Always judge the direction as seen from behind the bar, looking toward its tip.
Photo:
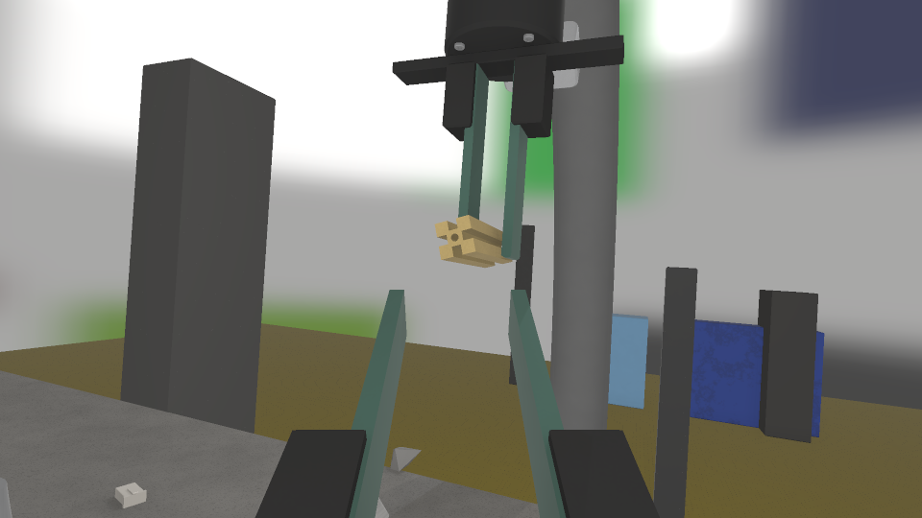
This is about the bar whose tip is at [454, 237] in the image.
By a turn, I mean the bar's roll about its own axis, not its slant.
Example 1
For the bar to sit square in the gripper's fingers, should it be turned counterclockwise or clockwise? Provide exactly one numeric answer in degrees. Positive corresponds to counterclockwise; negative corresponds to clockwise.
16
